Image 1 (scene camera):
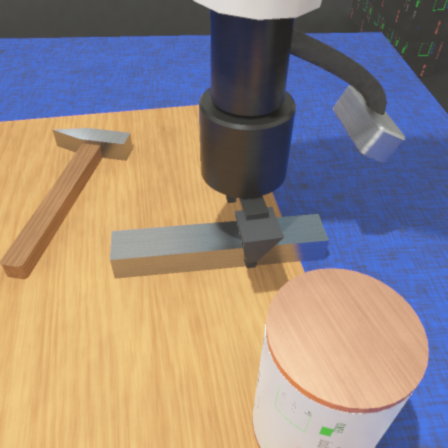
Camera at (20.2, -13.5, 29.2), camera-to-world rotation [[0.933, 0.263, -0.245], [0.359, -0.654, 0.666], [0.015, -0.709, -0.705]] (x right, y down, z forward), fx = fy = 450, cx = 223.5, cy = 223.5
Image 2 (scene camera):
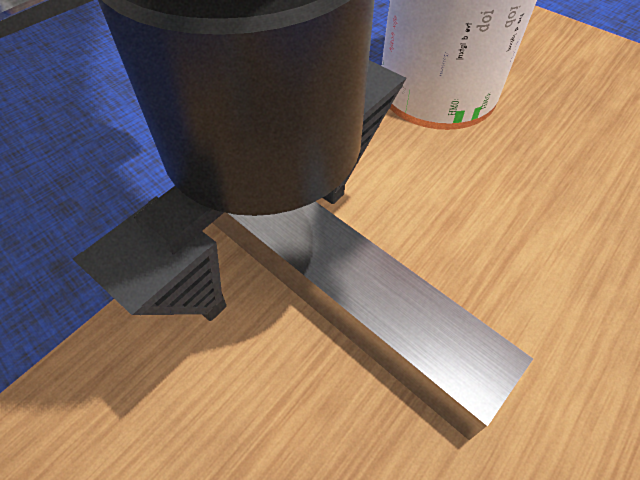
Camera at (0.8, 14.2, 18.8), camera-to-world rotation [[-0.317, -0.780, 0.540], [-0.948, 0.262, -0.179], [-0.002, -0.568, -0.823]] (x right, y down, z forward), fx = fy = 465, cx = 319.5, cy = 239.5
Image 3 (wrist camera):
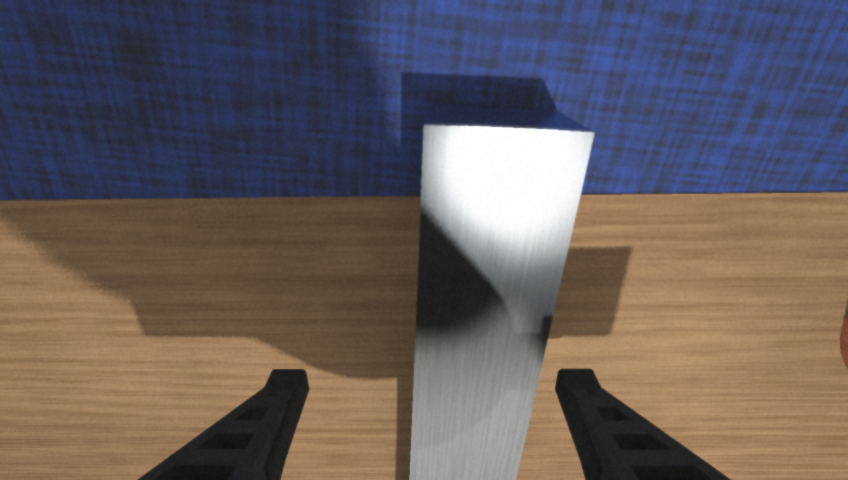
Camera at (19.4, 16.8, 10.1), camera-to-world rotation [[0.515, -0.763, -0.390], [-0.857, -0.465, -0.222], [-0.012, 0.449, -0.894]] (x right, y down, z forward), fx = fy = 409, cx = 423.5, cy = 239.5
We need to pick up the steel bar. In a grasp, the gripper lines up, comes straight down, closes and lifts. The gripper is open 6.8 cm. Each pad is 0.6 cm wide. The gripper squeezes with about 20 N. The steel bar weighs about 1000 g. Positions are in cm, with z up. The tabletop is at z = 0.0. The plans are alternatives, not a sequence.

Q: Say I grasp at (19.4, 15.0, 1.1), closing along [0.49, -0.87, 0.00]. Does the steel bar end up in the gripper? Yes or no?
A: No

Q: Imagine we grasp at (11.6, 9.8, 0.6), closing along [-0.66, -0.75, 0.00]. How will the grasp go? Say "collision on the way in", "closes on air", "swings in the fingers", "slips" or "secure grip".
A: collision on the way in

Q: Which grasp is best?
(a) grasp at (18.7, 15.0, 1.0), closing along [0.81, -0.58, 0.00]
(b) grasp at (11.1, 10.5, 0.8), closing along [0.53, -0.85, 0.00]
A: (b)
